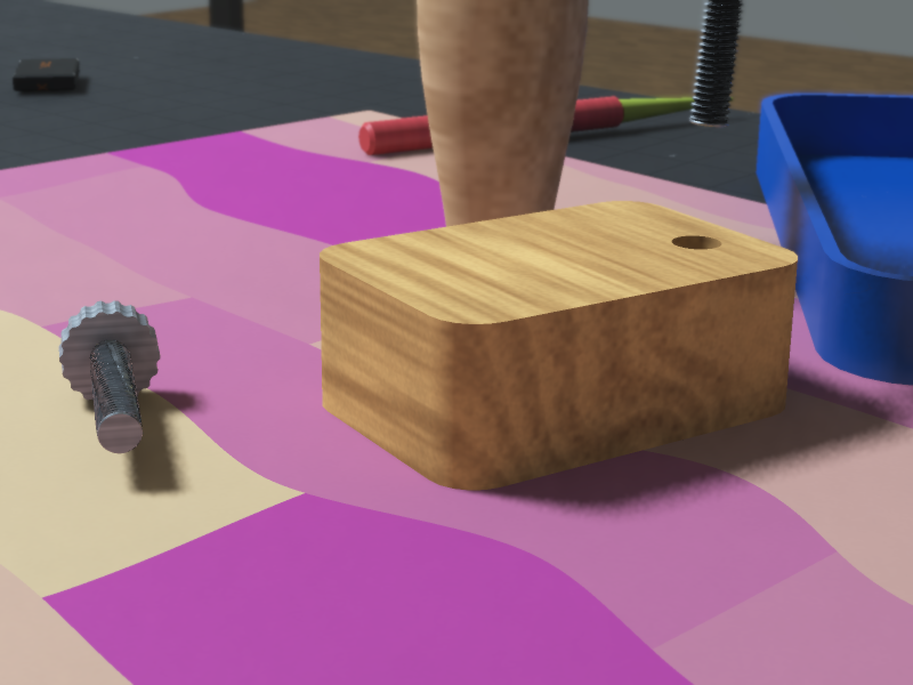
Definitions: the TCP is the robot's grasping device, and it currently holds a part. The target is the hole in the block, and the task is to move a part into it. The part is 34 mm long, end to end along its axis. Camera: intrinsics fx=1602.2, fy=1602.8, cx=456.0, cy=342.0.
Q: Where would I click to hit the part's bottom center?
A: [708, 123]
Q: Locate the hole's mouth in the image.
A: [696, 242]
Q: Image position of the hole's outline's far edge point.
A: [697, 235]
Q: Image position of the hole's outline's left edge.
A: [671, 241]
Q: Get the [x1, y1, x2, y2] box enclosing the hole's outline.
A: [671, 235, 721, 249]
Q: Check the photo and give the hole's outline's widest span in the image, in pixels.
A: 50 px
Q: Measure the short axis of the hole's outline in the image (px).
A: 13 px
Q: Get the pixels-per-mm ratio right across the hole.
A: 6.8
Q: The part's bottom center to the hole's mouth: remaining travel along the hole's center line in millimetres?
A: 17 mm
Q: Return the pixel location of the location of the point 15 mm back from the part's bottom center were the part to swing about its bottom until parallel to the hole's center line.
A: [715, 21]
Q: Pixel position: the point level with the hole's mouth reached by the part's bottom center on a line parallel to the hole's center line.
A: [701, 234]
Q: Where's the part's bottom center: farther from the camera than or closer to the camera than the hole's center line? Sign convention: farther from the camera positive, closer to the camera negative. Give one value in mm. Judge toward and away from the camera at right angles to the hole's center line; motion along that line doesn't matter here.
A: 5
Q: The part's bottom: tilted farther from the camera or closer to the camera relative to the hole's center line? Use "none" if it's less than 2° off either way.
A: closer
